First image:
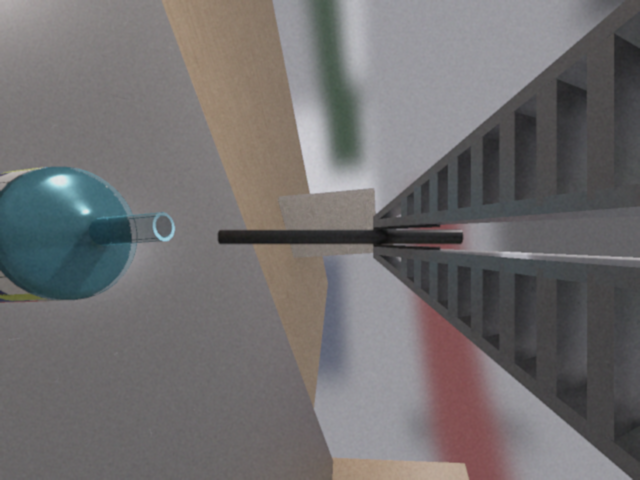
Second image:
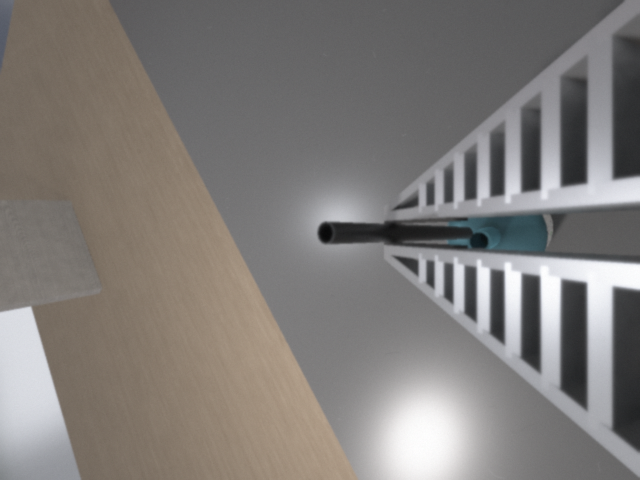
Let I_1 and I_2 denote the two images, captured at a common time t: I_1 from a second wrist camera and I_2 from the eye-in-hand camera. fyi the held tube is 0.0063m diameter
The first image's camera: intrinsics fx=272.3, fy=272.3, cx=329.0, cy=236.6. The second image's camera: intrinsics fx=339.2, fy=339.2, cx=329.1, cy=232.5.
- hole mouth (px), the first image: (164, 226)
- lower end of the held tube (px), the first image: (220, 237)
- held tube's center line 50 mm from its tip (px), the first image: (337, 237)
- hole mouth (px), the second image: (478, 241)
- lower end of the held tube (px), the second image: (466, 232)
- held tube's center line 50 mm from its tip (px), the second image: (417, 232)
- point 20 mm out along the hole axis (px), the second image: (470, 244)
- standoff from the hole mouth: 25.9 mm
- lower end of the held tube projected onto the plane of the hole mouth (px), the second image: (478, 229)
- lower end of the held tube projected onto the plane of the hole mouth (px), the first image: (165, 241)

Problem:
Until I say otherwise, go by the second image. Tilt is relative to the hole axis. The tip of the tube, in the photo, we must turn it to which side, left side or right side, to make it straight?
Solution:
left

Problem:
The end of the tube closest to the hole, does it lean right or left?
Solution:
It leans right.

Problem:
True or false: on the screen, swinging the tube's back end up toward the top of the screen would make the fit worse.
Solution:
True

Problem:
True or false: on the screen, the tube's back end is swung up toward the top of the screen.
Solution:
True

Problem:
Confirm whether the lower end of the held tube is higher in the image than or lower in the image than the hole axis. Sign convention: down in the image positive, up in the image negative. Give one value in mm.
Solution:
-6.4

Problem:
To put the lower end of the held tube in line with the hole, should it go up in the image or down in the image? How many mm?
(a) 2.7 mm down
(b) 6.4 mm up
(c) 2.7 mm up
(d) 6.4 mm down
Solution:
d

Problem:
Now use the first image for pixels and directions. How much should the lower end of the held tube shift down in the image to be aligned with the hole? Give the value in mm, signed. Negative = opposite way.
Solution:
-6.4

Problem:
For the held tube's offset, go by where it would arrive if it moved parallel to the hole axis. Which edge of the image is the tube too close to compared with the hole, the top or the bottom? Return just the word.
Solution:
bottom
